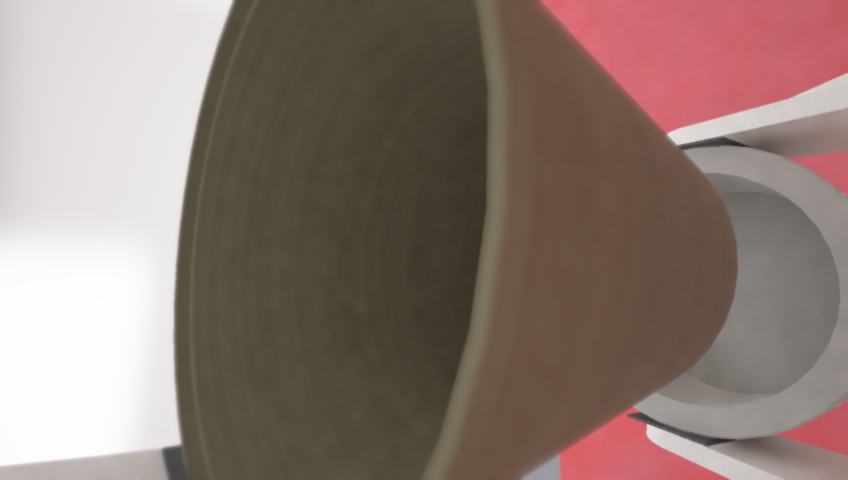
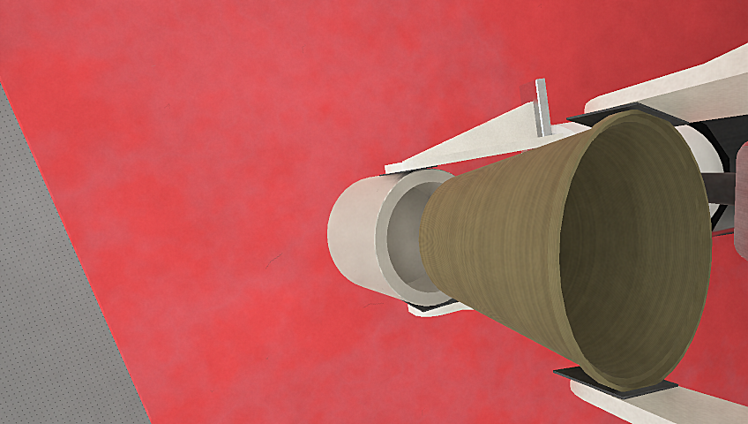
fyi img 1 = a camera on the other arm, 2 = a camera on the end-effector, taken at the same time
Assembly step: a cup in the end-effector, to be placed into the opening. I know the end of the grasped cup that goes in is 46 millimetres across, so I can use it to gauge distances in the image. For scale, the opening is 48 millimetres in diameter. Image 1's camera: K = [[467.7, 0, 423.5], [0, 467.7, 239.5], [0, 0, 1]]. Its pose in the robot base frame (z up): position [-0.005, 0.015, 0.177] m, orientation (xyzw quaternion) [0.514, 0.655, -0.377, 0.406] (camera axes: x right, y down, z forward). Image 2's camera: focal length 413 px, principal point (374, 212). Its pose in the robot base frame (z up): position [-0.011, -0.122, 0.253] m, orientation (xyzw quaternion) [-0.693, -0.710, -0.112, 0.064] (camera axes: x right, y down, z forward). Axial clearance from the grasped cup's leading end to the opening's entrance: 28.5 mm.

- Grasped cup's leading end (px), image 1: (591, 262)
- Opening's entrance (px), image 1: (688, 286)
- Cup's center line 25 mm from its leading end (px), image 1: (497, 251)
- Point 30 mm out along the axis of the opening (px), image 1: (613, 280)
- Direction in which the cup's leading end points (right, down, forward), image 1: [0.78, 0.10, 0.62]
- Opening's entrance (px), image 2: (434, 237)
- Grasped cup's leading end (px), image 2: (469, 236)
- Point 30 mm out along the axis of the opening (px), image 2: (484, 241)
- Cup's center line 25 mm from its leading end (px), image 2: (524, 240)
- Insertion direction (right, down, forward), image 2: [-0.49, 0.00, 0.87]
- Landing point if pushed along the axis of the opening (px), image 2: (423, 233)
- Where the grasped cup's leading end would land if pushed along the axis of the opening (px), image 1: (664, 271)
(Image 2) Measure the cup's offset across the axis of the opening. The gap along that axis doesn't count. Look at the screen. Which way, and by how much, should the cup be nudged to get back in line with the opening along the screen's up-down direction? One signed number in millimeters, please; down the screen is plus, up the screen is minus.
+1.2 mm
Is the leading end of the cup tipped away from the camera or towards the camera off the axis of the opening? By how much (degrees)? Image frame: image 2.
0 degrees
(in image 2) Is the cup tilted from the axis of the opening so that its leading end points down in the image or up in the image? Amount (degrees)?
0 degrees
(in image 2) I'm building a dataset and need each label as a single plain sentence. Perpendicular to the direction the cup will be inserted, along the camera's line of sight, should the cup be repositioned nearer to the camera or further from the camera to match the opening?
It should be repositioned further from the camera.
